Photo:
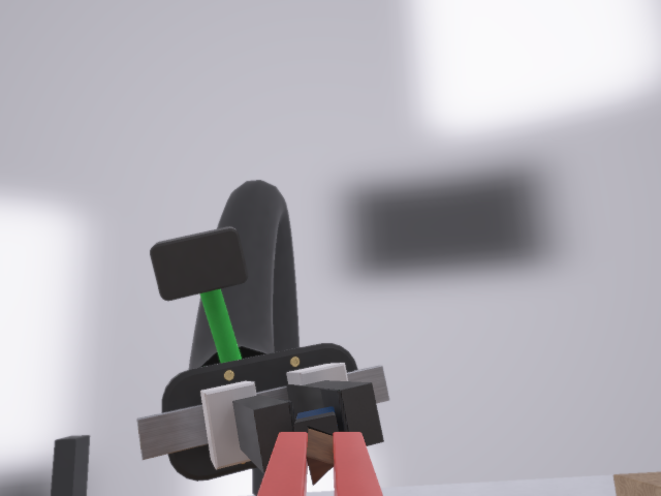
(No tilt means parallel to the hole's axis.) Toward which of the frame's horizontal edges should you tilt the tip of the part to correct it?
Toward the bottom edge

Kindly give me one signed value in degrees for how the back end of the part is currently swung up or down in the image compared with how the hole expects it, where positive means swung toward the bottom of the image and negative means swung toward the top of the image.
+4°

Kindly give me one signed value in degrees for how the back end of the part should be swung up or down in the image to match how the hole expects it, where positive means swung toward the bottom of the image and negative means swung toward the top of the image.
-4°

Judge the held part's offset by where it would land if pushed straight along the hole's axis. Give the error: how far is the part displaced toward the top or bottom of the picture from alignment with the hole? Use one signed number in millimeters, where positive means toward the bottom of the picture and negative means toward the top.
-2 mm
